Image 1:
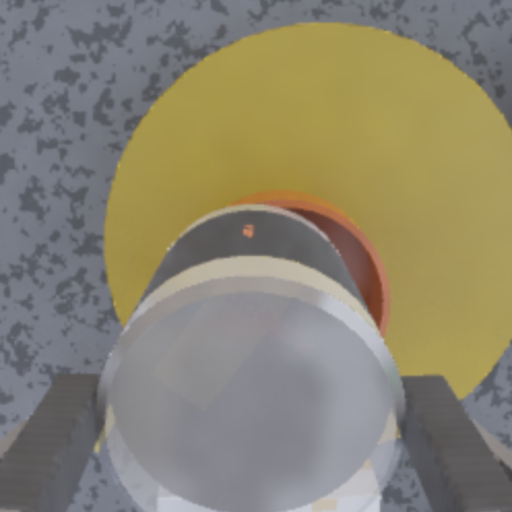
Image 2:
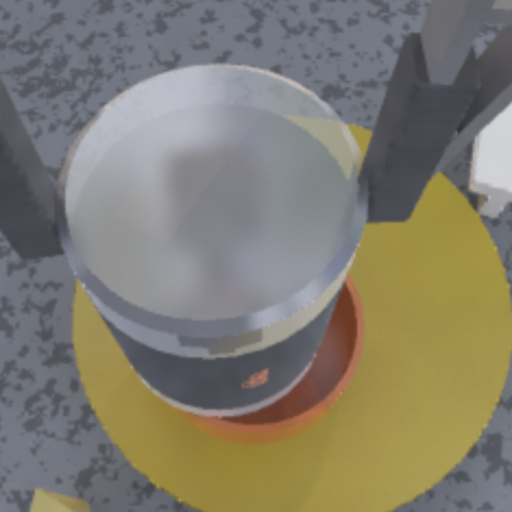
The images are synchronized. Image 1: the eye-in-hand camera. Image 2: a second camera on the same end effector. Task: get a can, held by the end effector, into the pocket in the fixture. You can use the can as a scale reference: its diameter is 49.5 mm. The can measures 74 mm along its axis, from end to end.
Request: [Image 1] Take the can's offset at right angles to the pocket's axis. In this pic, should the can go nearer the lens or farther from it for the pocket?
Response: Farther

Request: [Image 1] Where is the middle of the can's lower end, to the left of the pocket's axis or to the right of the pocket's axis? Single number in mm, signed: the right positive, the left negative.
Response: -8

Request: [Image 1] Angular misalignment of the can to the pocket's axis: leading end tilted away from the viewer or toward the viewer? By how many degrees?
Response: 0°

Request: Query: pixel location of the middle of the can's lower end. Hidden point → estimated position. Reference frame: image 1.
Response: (252, 300)

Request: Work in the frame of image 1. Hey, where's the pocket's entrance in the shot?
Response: (283, 307)

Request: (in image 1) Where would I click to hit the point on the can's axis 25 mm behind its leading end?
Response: (252, 332)

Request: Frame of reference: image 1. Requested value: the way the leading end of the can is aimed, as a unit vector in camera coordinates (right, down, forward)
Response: [-0.02, -0.26, 0.97]

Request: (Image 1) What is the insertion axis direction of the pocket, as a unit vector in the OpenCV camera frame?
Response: [-0.02, -0.25, 0.97]

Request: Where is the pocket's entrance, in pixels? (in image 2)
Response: (255, 324)

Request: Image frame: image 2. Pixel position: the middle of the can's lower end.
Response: (222, 320)

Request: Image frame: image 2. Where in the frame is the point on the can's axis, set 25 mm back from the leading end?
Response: (219, 286)

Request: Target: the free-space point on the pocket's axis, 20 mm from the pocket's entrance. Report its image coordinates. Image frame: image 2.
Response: (257, 298)

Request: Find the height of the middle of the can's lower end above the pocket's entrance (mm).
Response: 0

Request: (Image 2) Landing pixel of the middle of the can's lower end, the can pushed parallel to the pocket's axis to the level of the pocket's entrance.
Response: (222, 320)

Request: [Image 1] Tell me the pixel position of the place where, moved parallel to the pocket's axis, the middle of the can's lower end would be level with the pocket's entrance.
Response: (252, 300)

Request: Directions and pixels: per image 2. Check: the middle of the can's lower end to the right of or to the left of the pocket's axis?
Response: left

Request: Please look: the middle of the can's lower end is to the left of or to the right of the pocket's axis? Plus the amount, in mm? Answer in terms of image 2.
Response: 8 mm left
